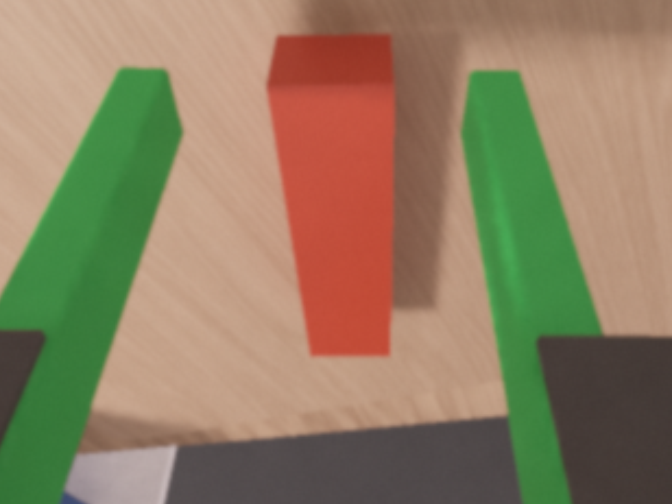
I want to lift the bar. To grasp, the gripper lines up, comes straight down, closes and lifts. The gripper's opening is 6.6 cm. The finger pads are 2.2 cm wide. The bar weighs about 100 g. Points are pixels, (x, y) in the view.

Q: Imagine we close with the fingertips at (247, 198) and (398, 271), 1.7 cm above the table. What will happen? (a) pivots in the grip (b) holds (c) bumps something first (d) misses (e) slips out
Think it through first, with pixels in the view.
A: Way in: a finger hits the bar at (382, 297).
Answer: c
